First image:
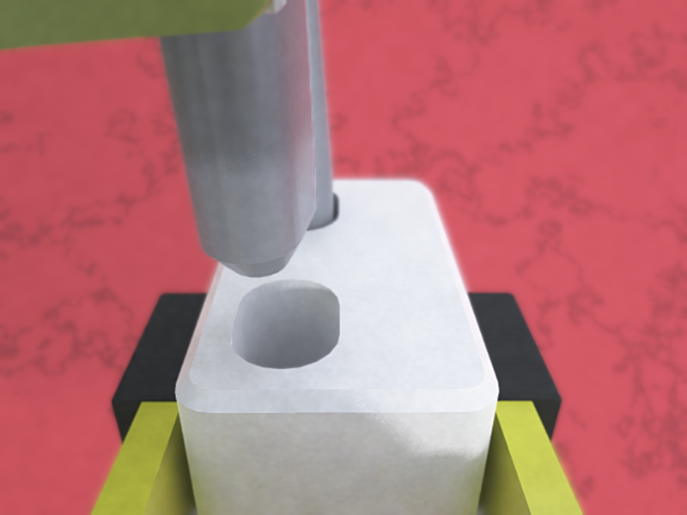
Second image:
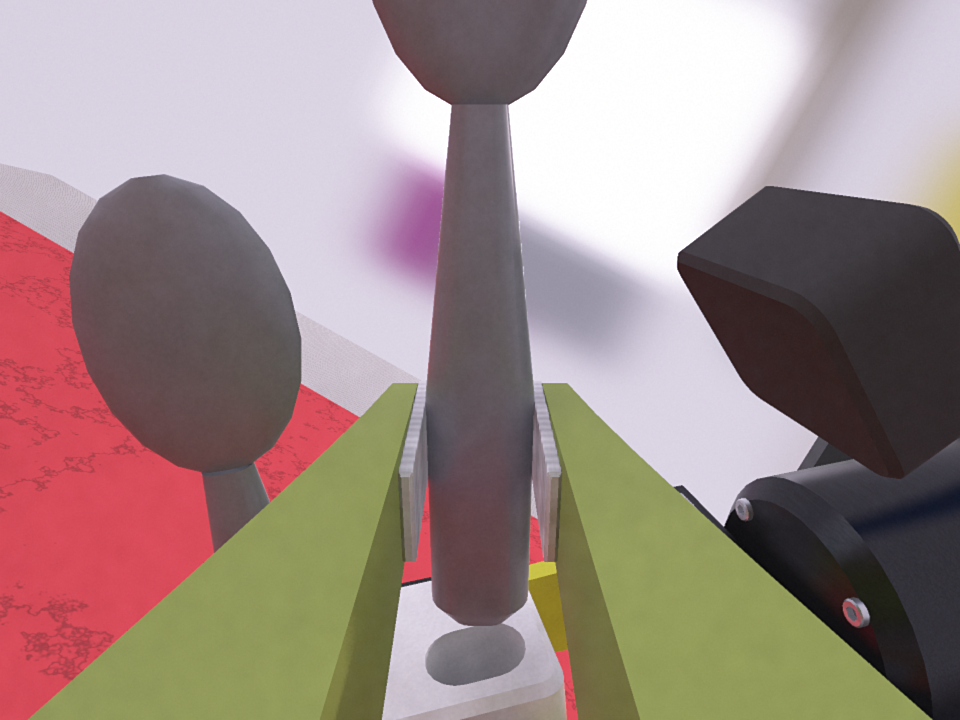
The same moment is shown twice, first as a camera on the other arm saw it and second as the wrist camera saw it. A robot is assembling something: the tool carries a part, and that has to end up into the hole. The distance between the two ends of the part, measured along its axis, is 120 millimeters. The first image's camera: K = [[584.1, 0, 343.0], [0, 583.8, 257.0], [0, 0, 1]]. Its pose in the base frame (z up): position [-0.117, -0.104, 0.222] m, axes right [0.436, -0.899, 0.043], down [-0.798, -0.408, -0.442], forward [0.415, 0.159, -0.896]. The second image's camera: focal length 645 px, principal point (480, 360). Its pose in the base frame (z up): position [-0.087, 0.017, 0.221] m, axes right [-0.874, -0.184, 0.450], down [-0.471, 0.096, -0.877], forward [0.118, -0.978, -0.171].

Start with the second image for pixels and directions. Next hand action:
Swing the part's back end 6° left, pivoting on its leading end. Roll it 12° counterclockwise, as seen from its back end. Move the part 1.7 mm left and 1.8 mm away from the camera. Then slide it straight in.
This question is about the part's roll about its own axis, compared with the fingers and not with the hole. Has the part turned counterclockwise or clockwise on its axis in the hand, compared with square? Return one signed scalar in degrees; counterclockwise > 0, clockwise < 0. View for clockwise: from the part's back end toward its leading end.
0
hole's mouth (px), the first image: (287, 319)
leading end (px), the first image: (264, 250)
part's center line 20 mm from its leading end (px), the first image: (241, 65)
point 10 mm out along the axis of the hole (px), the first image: (283, 245)
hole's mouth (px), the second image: (475, 652)
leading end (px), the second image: (479, 612)
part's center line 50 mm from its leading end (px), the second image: (479, 330)
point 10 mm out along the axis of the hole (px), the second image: (469, 607)
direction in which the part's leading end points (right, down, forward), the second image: [0.00, 0.93, 0.36]
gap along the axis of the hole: 10.2 mm
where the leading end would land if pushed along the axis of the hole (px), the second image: (486, 658)
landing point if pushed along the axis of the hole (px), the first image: (270, 326)
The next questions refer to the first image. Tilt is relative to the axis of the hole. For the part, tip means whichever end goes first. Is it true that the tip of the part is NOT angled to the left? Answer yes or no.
yes
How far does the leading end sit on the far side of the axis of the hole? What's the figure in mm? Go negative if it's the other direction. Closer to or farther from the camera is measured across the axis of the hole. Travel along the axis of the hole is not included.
-1.3
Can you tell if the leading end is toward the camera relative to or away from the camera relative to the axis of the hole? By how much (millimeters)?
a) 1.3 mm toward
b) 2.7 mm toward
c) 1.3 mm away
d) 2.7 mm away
a
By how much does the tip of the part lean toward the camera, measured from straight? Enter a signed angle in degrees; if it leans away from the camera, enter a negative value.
-5°
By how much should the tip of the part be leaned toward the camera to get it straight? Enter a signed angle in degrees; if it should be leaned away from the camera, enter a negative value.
5°
